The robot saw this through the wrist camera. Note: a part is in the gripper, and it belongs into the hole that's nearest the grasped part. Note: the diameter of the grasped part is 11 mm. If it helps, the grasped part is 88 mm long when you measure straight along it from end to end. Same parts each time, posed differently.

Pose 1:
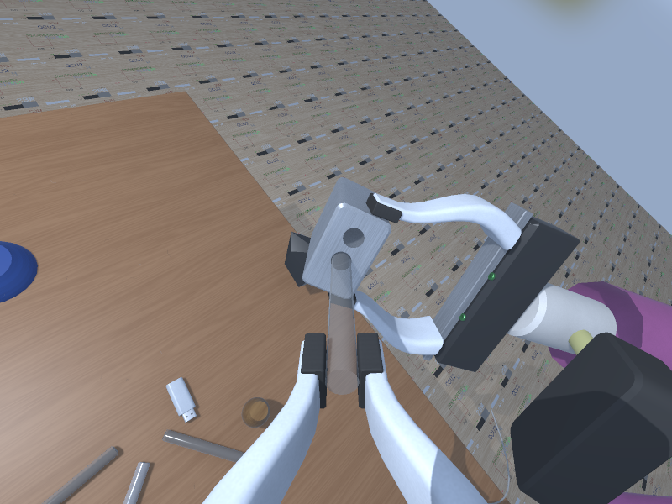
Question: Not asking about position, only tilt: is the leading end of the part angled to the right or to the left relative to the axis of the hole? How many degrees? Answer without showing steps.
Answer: 0.0 degrees
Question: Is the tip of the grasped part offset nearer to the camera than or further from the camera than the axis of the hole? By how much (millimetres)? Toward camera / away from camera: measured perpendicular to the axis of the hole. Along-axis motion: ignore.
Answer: Nearer, 0.1 mm
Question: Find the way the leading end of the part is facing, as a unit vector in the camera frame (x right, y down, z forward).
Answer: [0.01, -0.42, 0.91]

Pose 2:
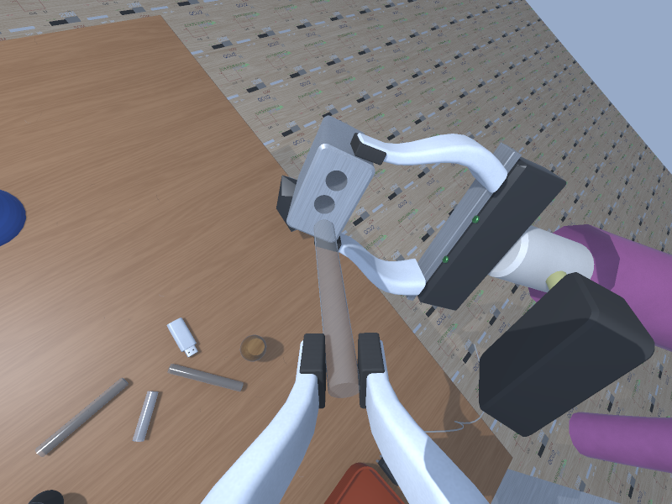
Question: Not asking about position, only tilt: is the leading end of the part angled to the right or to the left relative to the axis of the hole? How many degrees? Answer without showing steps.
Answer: Left, 6.9 degrees
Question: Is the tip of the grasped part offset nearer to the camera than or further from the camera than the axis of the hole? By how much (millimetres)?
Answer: Further, 4.4 mm
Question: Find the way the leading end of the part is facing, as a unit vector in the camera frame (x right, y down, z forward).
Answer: [-0.11, -0.67, 0.74]

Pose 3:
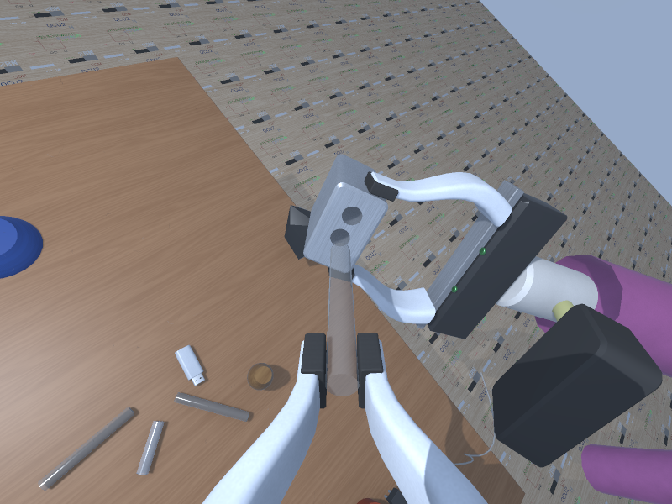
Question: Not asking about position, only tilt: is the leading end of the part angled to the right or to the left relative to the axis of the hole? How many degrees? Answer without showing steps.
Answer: 0.0 degrees
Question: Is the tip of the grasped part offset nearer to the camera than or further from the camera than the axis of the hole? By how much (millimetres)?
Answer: 0.0 mm
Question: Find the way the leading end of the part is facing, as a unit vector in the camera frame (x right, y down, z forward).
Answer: [0.00, -0.50, 0.87]
